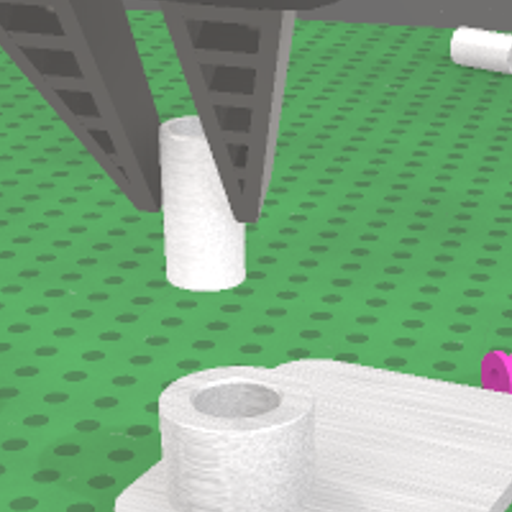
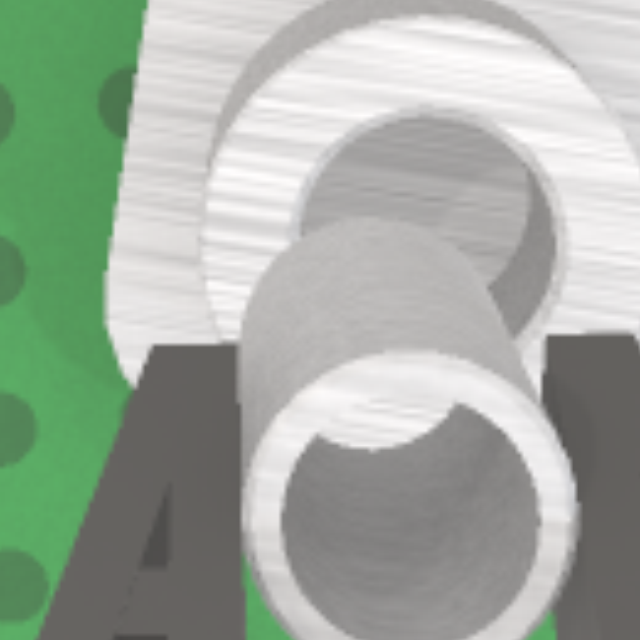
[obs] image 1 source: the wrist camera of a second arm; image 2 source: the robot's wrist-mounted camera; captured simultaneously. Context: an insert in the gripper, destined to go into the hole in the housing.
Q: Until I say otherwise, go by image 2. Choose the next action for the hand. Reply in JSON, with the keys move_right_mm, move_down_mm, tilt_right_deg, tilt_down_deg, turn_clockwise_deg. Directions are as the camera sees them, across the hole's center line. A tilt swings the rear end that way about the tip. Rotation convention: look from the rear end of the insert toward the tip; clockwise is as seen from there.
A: {"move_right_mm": 4.9, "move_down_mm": -0.1, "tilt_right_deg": -1, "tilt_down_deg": 0, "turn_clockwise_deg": 0}
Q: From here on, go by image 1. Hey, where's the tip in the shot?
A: [206, 276]
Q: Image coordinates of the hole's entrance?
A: [236, 397]
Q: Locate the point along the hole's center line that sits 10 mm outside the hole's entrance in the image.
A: [234, 351]
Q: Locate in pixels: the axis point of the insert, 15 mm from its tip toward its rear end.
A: [203, 200]
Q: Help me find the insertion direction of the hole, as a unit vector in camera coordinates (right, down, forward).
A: [-0.02, 0.84, 0.54]
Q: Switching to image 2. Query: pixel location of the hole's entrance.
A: [428, 247]
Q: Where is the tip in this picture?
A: [370, 348]
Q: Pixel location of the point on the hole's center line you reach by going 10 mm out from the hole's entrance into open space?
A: [438, 282]
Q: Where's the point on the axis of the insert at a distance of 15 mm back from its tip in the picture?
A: [389, 428]
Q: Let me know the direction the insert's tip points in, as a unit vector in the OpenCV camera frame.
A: [0.00, -0.01, 1.00]
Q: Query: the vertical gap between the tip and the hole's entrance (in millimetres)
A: 25.0
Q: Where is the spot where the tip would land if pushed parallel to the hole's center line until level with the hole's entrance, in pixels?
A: [355, 248]
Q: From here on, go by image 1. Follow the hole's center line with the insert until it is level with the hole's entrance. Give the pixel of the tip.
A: [213, 394]
